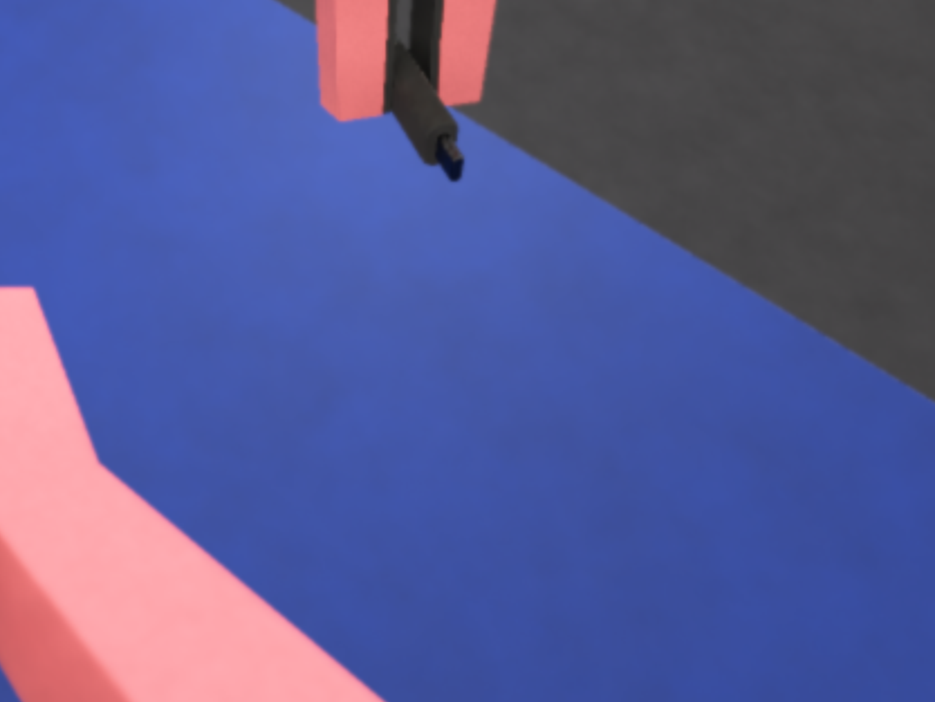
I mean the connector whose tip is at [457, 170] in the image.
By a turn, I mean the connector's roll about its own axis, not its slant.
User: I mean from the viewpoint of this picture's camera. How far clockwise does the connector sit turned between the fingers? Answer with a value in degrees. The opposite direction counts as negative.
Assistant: -10
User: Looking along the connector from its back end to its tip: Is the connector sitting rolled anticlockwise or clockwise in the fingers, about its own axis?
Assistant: clockwise
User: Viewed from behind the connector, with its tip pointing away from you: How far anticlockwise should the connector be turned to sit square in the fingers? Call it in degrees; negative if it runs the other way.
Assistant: +10
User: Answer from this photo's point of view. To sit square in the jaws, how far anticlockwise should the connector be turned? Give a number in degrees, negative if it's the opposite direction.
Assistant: -10
